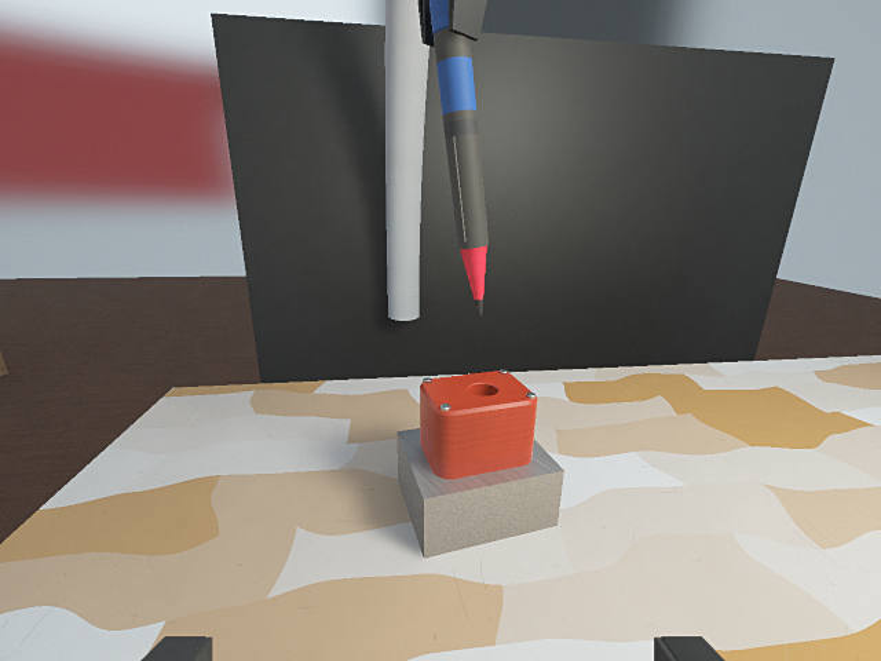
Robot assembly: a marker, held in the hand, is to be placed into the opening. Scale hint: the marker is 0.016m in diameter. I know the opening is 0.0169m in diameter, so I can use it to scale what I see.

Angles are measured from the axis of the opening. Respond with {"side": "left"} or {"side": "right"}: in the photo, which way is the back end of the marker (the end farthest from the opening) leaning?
{"side": "left"}
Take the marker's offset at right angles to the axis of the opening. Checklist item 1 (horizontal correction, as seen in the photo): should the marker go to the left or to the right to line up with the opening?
Right
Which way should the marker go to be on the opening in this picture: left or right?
right
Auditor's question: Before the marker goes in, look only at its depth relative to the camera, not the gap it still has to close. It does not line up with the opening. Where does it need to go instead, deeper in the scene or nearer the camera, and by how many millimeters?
Deeper in the scene, 3.5 mm
